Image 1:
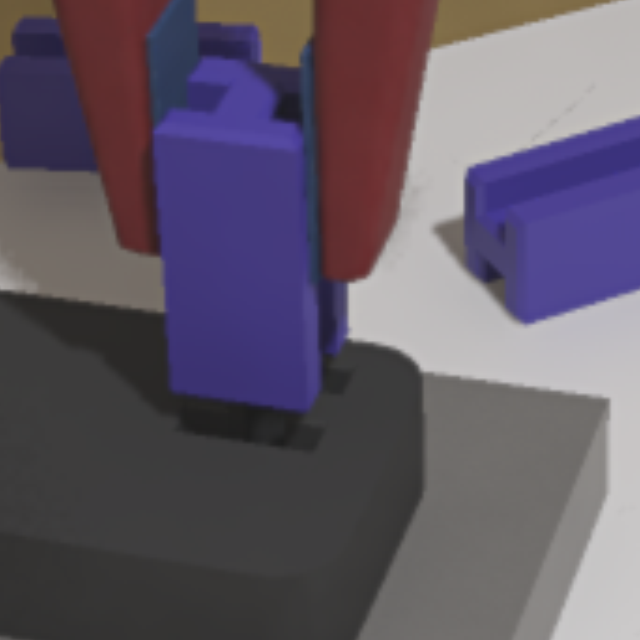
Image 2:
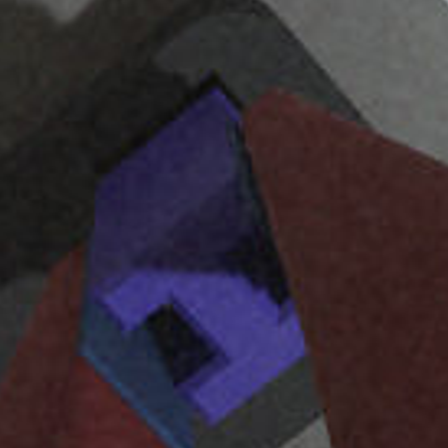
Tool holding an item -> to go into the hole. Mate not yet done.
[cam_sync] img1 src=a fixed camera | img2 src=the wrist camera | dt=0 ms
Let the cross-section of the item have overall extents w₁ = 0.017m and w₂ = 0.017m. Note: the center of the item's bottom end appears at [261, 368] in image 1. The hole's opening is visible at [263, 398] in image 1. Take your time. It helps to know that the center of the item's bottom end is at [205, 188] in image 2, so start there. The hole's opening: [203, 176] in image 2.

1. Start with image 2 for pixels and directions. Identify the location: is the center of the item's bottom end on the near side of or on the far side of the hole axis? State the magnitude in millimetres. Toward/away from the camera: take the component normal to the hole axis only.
0.1 mm to the far side
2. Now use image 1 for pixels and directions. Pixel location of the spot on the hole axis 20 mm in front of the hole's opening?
[256, 261]
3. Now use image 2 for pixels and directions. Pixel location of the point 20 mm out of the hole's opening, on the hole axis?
[210, 229]
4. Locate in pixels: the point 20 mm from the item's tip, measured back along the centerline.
[213, 244]
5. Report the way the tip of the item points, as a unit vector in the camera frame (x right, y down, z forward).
[0.02, -0.19, 0.98]
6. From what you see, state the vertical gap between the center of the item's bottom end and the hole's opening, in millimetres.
4.6
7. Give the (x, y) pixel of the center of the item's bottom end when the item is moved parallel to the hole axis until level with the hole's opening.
[203, 177]
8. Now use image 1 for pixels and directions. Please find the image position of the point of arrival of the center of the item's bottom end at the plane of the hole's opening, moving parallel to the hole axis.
[263, 398]
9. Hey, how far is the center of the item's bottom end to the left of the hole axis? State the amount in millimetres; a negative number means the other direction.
0.1
